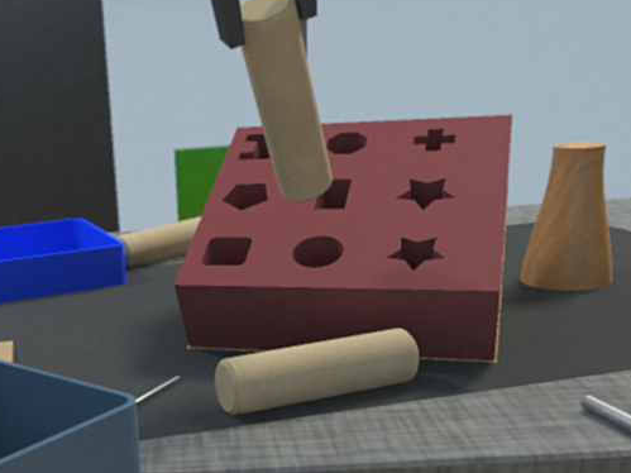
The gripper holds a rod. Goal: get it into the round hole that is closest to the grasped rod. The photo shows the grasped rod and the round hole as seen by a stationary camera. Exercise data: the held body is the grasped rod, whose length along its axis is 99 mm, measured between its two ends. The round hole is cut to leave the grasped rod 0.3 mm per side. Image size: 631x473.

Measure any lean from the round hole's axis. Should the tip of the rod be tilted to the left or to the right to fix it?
The tip should be tilted to the left.
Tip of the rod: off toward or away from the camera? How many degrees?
Away, 2.6°
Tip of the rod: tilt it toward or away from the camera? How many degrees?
Toward, 2.6°
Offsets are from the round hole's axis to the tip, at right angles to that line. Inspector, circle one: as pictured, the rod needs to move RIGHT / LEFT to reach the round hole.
Right
